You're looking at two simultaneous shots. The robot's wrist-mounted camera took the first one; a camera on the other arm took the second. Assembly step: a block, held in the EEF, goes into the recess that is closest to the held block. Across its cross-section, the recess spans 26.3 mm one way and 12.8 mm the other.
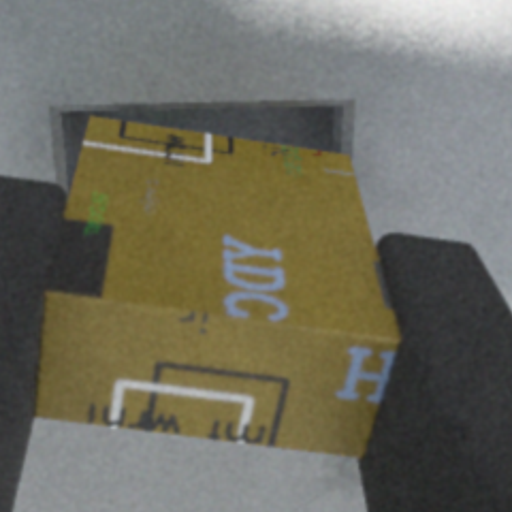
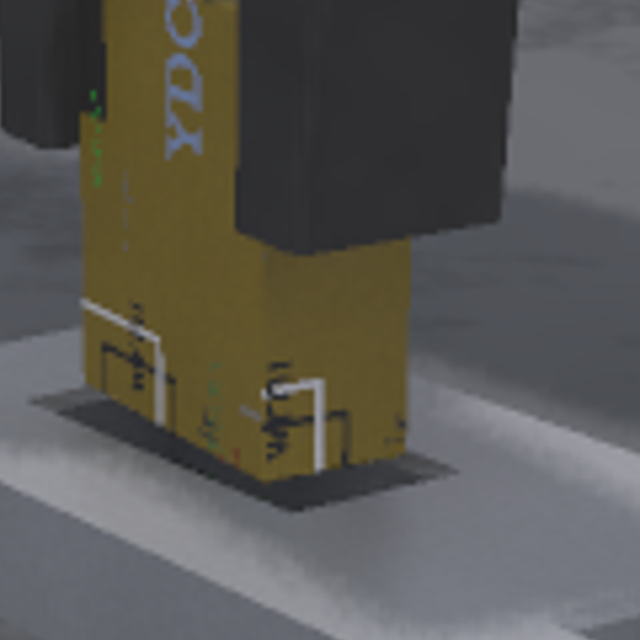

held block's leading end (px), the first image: [212, 186]
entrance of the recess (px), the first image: [203, 176]
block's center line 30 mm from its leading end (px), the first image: [212, 372]
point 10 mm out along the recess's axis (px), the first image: [205, 221]
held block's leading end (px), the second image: [237, 419]
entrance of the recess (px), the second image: [234, 434]
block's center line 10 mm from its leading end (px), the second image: [237, 281]
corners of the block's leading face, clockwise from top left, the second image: [84, 384], [215, 360], [406, 456], [262, 484]
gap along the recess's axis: 1.4 mm
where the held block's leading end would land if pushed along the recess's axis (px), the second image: [236, 438]
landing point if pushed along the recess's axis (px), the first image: [211, 181]
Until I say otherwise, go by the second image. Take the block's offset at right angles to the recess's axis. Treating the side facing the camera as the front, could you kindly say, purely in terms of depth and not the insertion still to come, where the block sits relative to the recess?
In front of it
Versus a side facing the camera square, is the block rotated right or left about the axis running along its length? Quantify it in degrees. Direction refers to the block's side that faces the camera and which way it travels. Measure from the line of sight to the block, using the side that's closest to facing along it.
right, 31 deg
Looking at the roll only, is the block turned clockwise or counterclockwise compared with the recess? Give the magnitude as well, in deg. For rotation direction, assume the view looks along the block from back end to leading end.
clockwise, 10 deg
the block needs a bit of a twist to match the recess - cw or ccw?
ccw
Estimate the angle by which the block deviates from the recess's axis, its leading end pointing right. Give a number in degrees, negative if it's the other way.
3
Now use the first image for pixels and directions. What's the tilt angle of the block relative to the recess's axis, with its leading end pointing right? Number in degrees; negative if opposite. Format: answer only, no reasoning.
1
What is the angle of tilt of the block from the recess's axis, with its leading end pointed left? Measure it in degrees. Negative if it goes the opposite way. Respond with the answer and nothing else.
-1
